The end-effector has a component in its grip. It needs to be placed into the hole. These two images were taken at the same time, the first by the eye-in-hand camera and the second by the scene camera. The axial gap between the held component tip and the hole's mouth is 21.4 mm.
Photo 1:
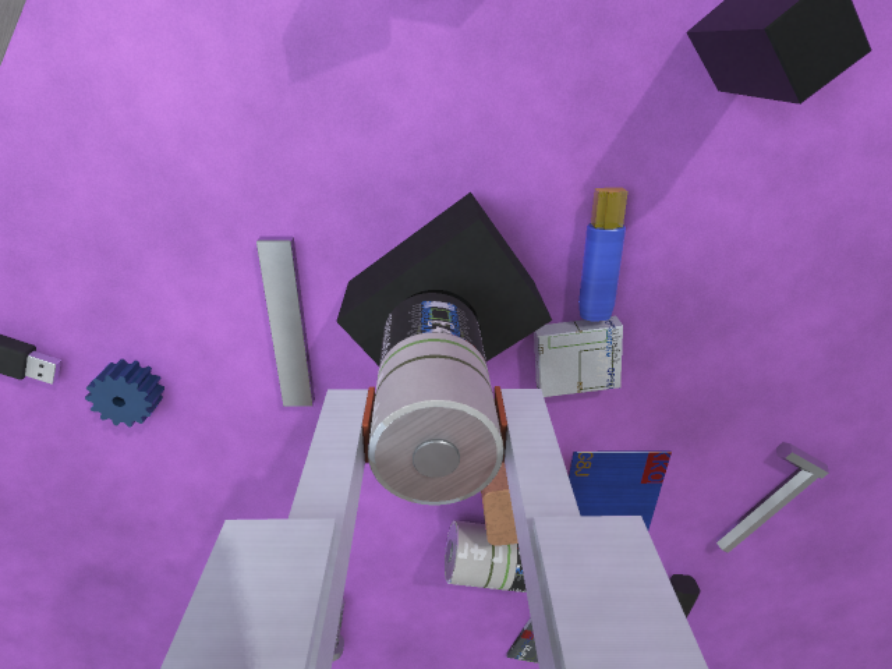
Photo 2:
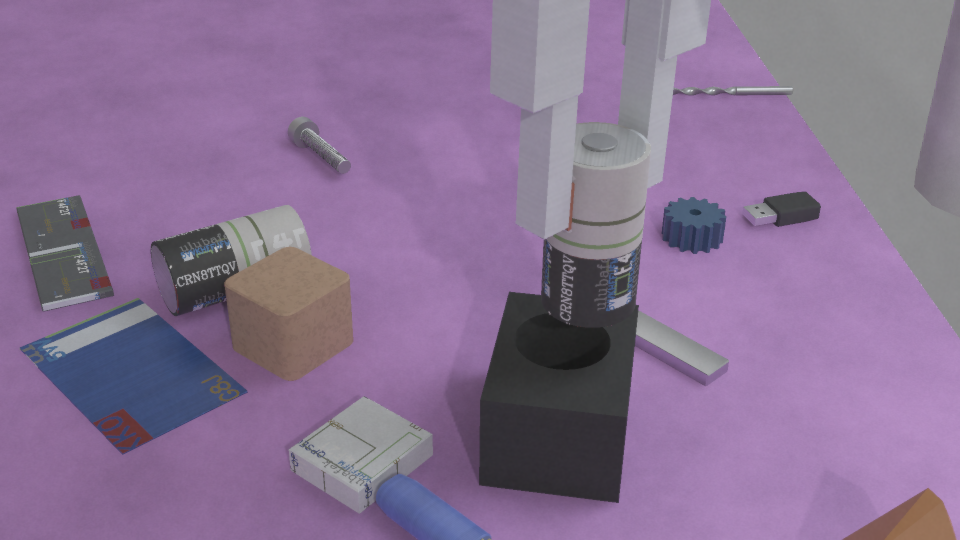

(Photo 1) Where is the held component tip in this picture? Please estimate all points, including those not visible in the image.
[431, 336]
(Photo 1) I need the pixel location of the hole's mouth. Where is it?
[435, 331]
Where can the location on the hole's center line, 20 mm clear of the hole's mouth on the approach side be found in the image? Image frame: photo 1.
[436, 357]
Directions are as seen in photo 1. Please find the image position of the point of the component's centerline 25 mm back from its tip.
[433, 376]
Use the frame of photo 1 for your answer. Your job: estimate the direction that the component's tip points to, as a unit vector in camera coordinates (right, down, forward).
[-0.04, -0.48, 0.88]
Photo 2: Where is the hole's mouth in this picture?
[562, 340]
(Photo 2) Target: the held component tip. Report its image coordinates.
[588, 300]
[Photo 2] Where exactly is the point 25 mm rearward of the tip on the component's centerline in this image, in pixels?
[592, 239]
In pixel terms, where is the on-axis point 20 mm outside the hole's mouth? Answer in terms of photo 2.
[565, 294]
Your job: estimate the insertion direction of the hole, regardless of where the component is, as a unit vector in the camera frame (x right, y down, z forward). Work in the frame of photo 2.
[-0.01, 0.84, 0.55]
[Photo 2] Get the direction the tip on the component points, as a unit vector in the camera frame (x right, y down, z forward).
[-0.01, 0.84, 0.55]
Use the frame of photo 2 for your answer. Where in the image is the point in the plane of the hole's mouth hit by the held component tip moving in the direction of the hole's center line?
[584, 349]
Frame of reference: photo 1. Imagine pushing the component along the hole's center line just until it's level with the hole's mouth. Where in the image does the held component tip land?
[430, 309]
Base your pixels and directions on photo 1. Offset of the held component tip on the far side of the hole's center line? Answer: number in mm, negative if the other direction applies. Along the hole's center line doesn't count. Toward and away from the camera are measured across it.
-9
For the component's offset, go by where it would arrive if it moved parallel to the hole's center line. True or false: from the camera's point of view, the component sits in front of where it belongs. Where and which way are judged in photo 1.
True
